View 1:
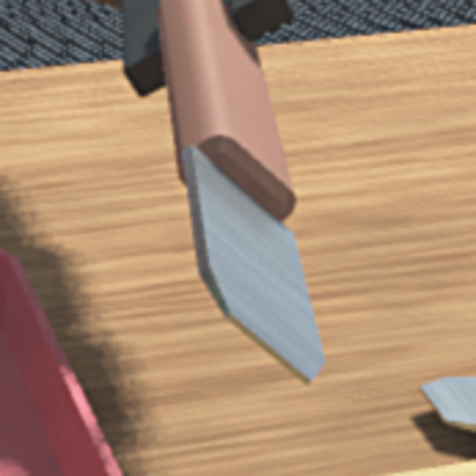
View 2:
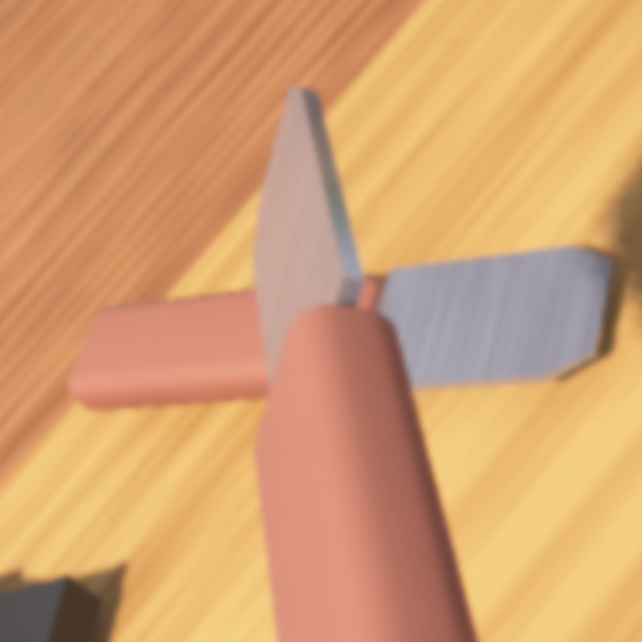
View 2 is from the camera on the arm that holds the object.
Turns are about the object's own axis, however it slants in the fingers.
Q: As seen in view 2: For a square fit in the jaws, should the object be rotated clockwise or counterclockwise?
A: counterclockwise

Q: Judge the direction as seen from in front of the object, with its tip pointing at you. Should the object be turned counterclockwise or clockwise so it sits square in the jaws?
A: clockwise

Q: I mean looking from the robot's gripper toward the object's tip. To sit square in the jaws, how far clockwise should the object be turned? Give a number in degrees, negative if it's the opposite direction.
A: -16

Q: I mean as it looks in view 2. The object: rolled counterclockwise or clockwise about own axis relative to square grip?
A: clockwise
